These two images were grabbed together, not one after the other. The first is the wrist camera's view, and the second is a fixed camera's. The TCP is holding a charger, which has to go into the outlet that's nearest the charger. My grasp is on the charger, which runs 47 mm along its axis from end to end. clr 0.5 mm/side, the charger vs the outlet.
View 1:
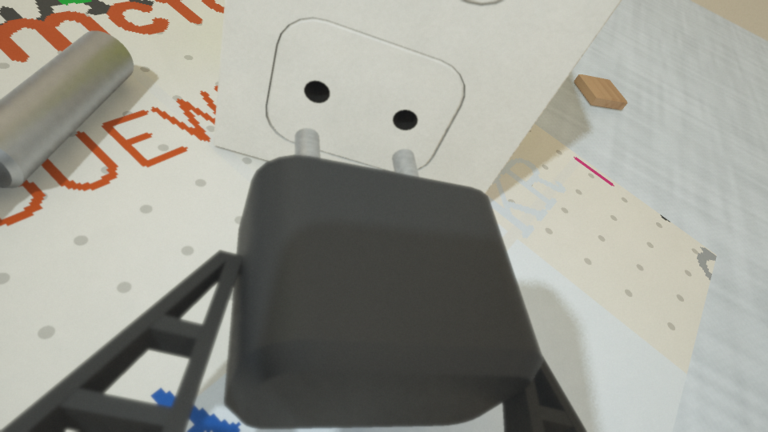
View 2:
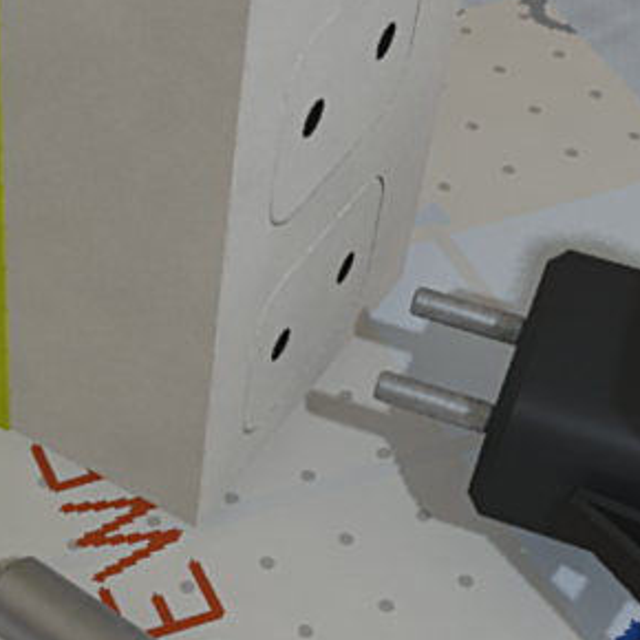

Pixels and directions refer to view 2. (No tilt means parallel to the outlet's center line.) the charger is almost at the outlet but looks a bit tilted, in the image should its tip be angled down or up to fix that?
its tip should be angled up.

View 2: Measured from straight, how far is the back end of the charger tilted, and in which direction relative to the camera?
9°, away from the camera

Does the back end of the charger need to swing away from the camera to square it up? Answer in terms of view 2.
No

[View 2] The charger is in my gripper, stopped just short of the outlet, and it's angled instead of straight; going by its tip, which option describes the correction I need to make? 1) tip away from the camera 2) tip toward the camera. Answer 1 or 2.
1
